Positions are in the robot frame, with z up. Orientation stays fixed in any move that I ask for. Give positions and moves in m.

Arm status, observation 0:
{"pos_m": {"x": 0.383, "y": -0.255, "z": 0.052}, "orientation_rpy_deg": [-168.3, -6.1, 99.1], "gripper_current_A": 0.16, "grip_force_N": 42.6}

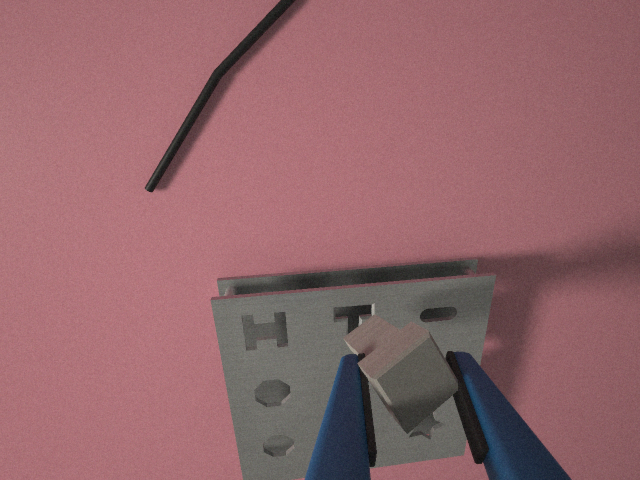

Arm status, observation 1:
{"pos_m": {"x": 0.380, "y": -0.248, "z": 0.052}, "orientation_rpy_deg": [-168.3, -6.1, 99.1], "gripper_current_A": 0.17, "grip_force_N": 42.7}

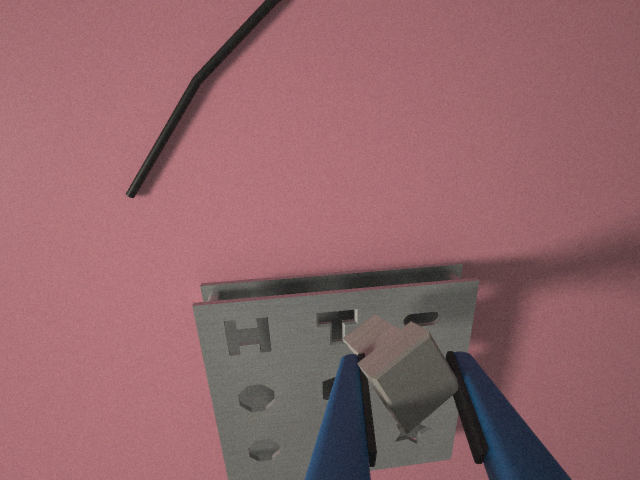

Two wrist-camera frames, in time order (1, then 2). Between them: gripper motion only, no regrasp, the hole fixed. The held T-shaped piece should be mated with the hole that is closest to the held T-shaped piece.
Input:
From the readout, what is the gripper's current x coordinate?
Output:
0.380 m
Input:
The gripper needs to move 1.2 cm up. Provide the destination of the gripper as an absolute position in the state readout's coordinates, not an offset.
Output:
{"x": 0.380, "y": -0.248, "z": 0.064}
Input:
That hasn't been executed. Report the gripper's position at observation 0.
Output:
{"x": 0.383, "y": -0.255, "z": 0.052}
